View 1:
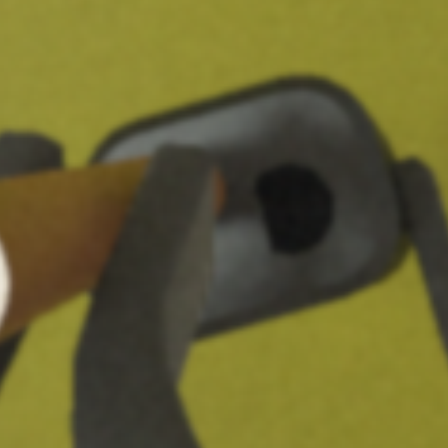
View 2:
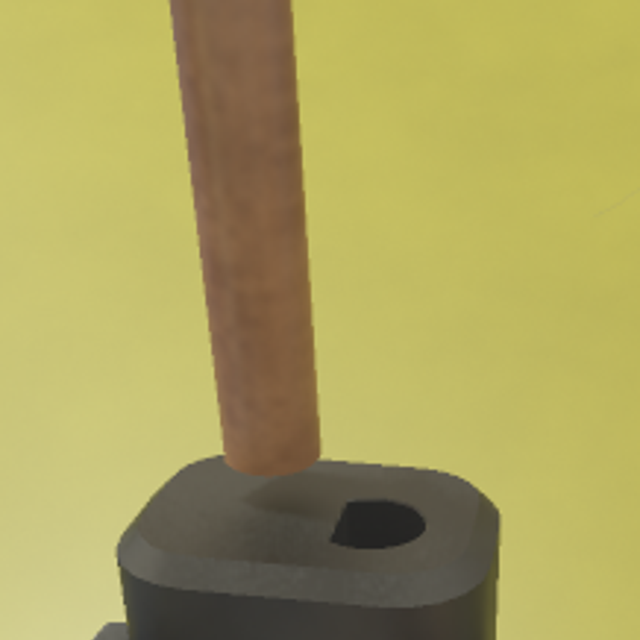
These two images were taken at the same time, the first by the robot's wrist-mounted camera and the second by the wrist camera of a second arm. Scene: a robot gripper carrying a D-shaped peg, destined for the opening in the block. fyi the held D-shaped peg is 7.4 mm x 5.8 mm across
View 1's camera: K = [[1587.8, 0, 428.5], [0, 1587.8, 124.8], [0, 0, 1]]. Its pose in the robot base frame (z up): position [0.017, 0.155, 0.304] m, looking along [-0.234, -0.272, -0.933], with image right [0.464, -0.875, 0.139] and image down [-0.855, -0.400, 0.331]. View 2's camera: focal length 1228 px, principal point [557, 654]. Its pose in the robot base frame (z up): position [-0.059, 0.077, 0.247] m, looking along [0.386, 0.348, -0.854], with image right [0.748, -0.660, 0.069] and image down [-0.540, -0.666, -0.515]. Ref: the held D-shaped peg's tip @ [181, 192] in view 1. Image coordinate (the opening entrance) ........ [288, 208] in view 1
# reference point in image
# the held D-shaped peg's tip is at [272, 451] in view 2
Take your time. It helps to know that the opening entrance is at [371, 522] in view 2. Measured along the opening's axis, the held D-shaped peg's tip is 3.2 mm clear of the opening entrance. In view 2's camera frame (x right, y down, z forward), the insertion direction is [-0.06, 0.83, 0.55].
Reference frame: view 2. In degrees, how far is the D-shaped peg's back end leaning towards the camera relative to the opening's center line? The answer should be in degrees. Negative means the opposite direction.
5
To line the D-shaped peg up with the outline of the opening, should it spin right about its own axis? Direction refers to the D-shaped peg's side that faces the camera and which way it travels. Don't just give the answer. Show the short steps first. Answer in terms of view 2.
Across its tip, its midline runs from [241, 441] to [304, 461]
Matched to the opening, that would run from [234, 448] to [310, 455]
So it's rolled about 21° left
Answer: yes
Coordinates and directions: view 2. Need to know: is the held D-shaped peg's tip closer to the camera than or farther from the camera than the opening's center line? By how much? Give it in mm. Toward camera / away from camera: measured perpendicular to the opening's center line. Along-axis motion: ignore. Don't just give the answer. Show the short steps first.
Tip at [272, 451], opening at [371, 522]
Gap along the axis ≈ 3.2 mm
Pushed straight in, it lands at [275, 490]
Its miss has a component of 34.2 px farther from the camera
Scale that way ≈ 5.9 px/mm
Offset = 34.2 / 5.9 = 5.8 mm
Answer: farther, 5.8 mm
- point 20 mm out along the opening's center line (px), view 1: [259, 202]
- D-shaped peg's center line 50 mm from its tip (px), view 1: [48, 238]
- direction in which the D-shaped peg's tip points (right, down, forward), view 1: [-0.01, -0.01, 1.00]
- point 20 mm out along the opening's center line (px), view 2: [364, 251]
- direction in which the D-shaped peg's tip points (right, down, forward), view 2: [-0.06, 0.78, 0.62]
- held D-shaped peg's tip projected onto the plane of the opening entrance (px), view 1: [188, 193]
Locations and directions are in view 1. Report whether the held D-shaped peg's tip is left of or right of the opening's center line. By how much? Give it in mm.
left, 9.1 mm
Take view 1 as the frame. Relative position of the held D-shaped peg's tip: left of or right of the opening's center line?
left
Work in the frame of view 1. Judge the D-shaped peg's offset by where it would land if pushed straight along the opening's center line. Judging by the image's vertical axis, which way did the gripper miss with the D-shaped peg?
Up
